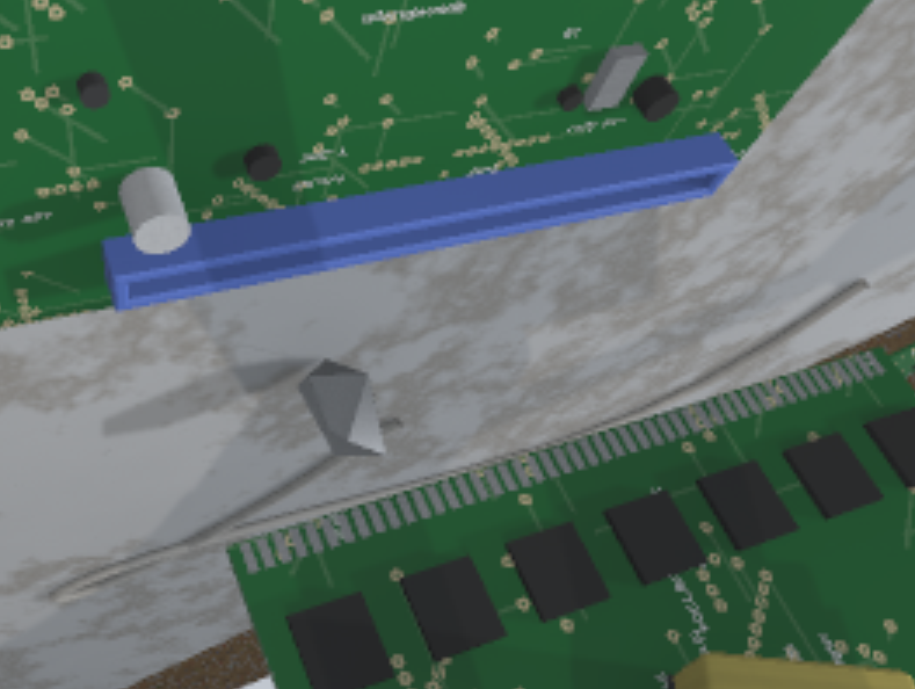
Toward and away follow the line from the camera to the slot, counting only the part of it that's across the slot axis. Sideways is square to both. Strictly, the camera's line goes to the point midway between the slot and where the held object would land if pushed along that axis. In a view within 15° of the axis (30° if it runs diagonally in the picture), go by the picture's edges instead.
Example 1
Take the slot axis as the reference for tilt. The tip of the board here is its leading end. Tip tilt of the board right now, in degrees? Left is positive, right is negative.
+2°

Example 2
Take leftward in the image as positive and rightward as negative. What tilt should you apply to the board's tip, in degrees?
-2°

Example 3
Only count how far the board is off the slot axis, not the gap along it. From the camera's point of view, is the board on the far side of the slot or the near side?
The near side

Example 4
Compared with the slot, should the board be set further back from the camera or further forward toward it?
Further back

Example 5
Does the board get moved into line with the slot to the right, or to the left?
left

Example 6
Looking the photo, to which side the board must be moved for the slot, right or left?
Left

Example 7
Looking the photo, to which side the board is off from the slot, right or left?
Right
